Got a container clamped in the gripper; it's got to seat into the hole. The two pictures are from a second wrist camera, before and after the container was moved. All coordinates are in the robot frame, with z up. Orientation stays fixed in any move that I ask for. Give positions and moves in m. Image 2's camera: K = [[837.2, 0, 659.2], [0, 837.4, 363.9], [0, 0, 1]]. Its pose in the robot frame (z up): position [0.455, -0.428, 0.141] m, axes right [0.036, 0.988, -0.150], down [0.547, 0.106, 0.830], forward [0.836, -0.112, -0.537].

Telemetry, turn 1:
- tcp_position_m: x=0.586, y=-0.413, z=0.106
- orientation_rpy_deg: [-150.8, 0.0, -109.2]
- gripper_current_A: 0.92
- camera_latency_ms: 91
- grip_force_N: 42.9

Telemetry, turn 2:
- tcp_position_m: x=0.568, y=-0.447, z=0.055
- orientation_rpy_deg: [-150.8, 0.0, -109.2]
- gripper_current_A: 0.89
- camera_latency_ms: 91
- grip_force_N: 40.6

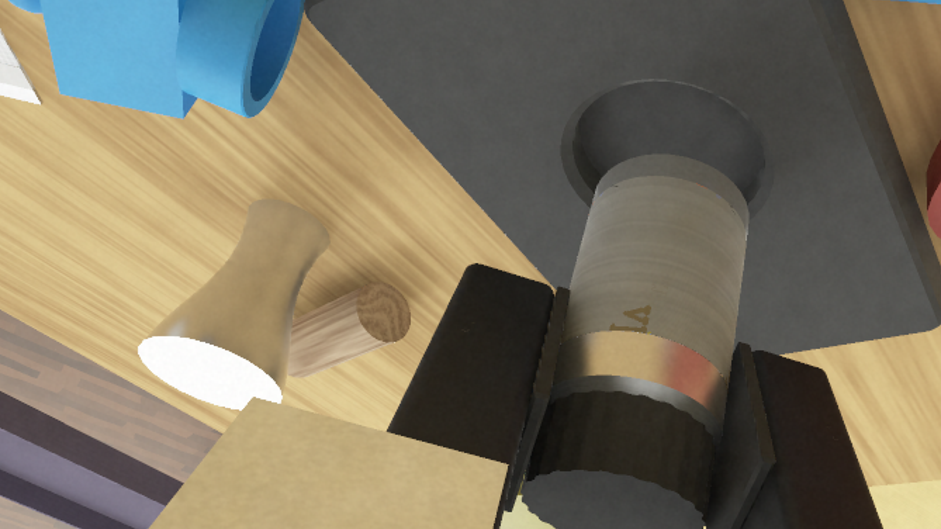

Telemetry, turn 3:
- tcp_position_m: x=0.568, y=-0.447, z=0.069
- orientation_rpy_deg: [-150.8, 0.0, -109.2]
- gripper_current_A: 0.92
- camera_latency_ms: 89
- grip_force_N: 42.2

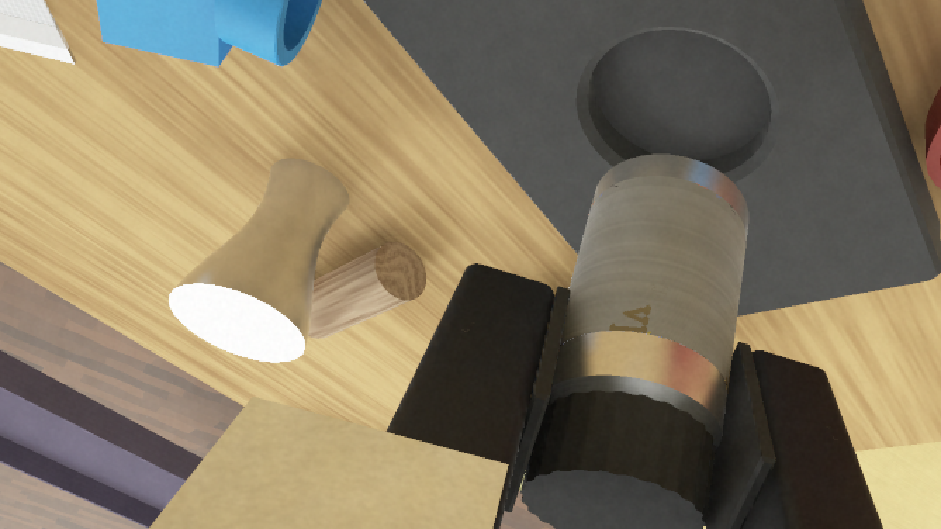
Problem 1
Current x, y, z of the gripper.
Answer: x=0.568, y=-0.447, z=0.069
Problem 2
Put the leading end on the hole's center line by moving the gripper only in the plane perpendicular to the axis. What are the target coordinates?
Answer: x=0.567, y=-0.449, z=0.069
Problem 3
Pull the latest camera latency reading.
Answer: 89 ms
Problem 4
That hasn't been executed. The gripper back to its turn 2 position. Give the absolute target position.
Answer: x=0.568, y=-0.447, z=0.055
